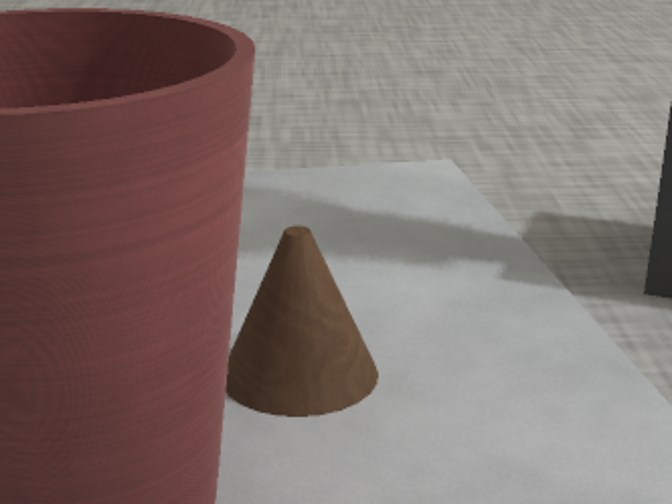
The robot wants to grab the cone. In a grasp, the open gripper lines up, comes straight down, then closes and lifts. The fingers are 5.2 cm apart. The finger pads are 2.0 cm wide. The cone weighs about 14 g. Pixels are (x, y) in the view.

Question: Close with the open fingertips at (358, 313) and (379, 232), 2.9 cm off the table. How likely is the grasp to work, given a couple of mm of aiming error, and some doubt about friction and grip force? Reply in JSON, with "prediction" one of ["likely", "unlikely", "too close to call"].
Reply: {"prediction": "unlikely"}
